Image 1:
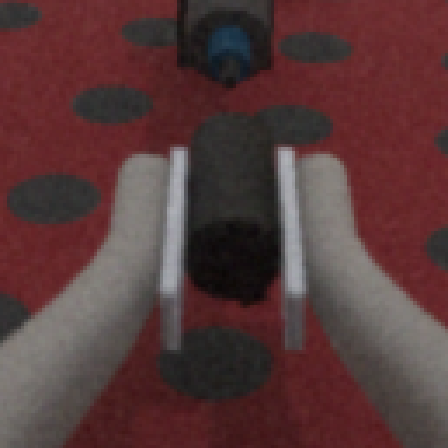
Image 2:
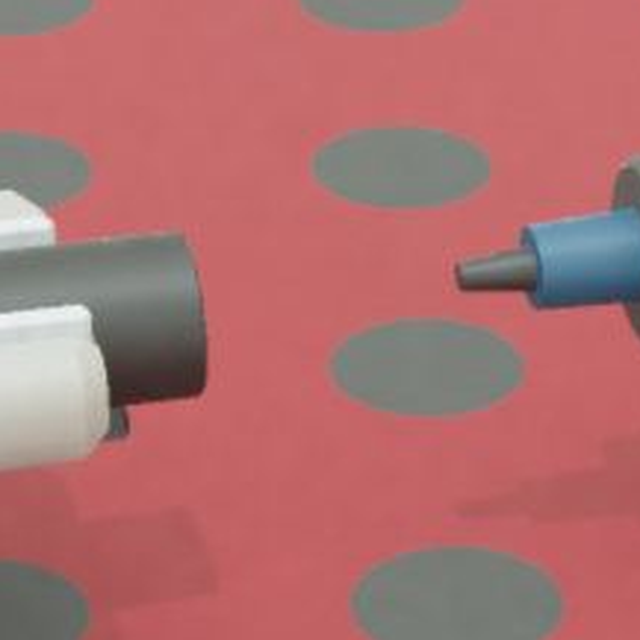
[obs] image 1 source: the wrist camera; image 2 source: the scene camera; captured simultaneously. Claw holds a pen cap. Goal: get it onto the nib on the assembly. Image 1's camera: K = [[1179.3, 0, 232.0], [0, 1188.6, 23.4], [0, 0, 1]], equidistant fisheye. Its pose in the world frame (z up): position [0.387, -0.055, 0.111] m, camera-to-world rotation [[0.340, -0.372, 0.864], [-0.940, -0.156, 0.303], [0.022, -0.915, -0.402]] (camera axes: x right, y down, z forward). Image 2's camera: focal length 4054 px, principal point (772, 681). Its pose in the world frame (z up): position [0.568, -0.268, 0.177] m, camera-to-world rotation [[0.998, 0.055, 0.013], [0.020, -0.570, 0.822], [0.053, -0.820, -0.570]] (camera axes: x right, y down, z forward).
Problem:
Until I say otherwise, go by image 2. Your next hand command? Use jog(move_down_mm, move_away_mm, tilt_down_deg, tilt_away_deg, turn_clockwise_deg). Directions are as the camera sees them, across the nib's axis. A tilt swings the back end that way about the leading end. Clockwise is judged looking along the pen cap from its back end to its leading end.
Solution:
jog(-0.3, 0.0, 0, -1, 0)
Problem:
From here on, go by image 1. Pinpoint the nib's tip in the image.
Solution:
(229, 83)
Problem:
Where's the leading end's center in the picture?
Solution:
(232, 148)
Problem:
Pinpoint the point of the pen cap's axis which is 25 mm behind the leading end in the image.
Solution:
(232, 246)
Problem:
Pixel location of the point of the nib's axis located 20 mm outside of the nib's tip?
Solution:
(231, 145)
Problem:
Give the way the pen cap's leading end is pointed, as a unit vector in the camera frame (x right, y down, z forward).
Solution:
[0.00, -0.40, 0.92]
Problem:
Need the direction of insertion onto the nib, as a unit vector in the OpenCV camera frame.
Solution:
[-0.01, -0.40, 0.92]
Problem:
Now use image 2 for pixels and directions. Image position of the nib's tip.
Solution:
(458, 277)
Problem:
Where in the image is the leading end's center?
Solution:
(191, 313)
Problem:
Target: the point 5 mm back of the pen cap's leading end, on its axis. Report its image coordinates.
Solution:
(124, 321)
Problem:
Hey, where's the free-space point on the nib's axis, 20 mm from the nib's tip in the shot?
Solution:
(199, 309)
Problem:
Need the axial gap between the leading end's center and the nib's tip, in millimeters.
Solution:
21 mm
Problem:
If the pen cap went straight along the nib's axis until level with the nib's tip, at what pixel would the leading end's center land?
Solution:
(459, 280)
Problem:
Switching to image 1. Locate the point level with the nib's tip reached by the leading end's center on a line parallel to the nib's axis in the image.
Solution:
(230, 84)
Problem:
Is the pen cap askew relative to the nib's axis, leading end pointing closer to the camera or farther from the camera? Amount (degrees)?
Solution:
farther, 0.1°
